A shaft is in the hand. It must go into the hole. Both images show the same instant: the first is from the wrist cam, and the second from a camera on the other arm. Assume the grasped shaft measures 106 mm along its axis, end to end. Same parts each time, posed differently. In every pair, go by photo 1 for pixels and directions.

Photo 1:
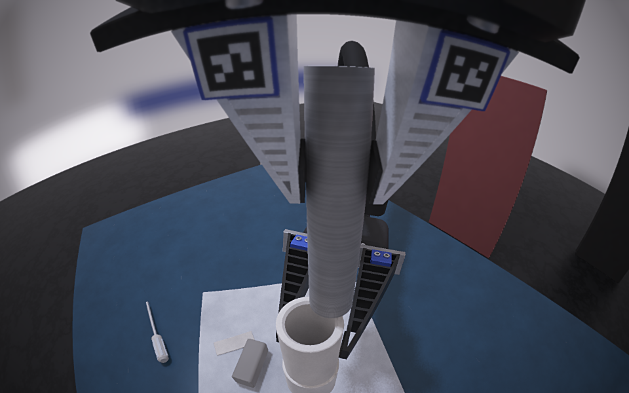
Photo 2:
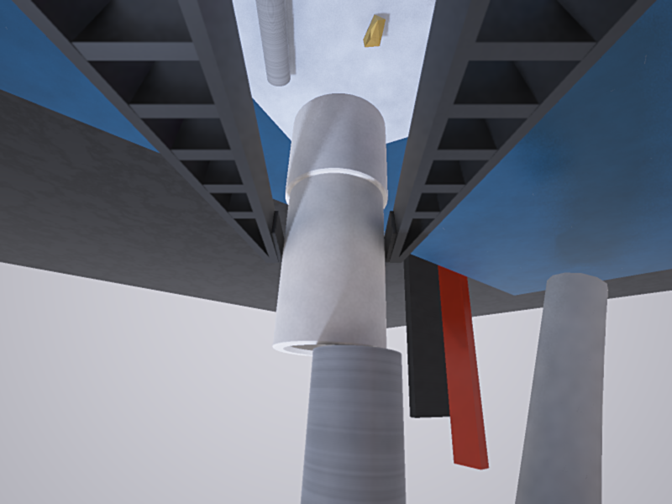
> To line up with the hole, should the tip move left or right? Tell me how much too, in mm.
left, 10 mm
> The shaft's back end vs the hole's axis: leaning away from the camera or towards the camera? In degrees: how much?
away, 1.3 degrees
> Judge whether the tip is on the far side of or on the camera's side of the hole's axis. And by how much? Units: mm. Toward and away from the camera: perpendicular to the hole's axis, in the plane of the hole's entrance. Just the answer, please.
far side, 12 mm

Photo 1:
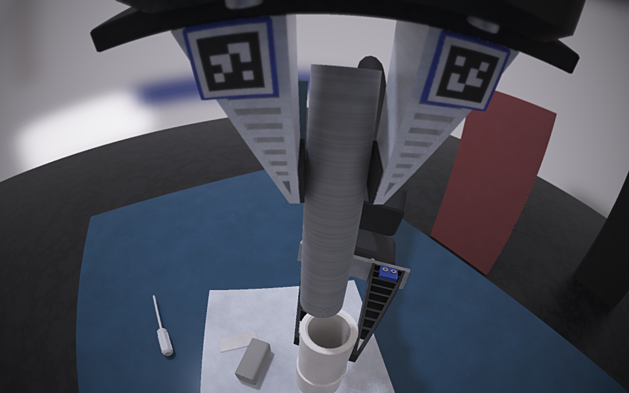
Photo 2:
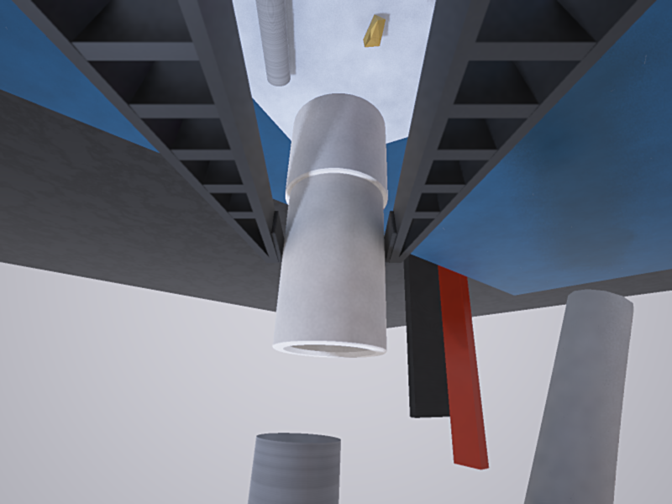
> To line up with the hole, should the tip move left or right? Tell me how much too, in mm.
right, 7 mm
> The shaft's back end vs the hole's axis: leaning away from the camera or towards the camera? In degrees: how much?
away, 0.5 degrees
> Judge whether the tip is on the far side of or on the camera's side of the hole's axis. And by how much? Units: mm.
far side, 3 mm
